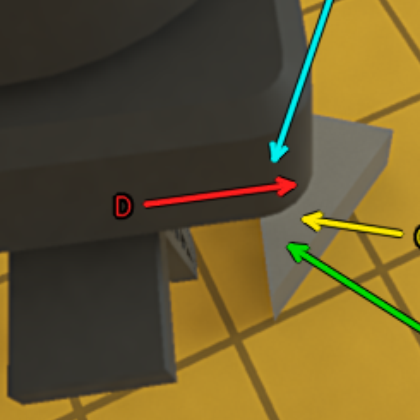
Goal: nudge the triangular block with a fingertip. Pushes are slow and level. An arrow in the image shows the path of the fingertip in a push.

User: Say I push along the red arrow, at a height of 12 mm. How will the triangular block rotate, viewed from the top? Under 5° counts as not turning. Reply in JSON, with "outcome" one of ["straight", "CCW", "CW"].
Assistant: {"outcome": "straight"}
